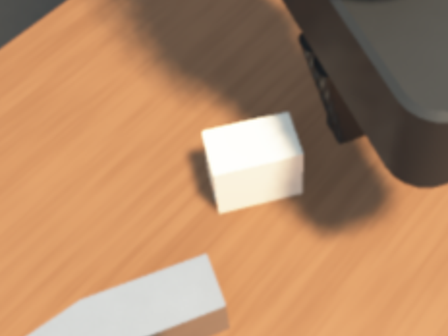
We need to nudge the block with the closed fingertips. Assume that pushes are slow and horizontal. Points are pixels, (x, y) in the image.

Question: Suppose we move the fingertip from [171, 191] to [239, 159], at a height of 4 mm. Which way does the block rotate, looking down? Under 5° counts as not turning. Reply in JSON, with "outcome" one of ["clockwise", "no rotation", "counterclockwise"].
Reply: {"outcome": "clockwise"}
